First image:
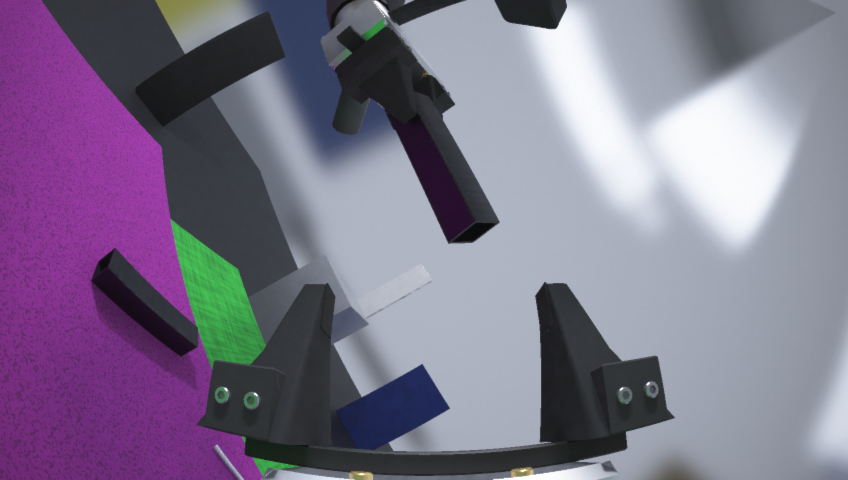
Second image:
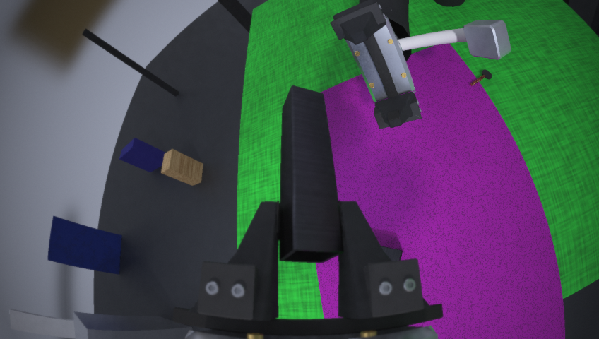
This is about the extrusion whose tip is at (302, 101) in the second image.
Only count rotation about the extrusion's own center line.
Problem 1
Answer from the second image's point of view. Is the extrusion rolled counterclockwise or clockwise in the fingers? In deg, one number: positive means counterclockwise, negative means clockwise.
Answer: -19.4
